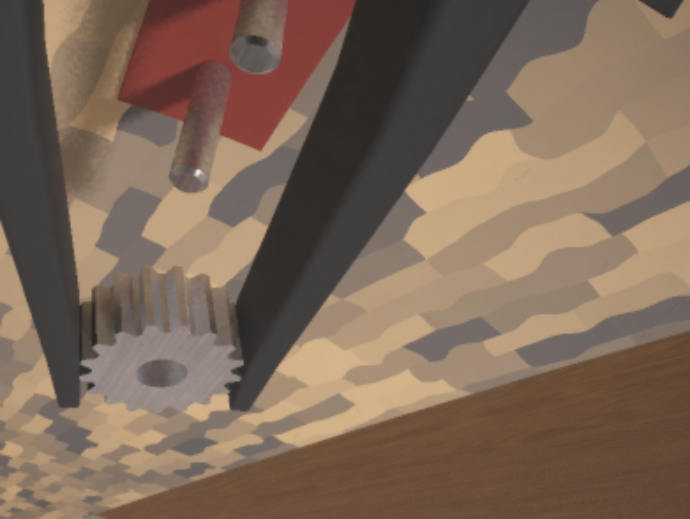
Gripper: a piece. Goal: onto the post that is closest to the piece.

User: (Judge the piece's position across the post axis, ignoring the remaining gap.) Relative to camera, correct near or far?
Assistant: Far
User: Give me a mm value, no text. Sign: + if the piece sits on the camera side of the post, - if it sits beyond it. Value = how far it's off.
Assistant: 3.6
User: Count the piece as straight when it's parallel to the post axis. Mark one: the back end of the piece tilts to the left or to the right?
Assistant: right
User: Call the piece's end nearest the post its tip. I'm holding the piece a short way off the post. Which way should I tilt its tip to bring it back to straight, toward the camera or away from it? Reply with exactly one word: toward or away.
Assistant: toward
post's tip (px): (187, 183)
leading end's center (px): (157, 316)
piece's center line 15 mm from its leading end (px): (161, 367)
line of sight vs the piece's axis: 52°
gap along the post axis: 4.93 cm
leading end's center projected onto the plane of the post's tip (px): (192, 176)
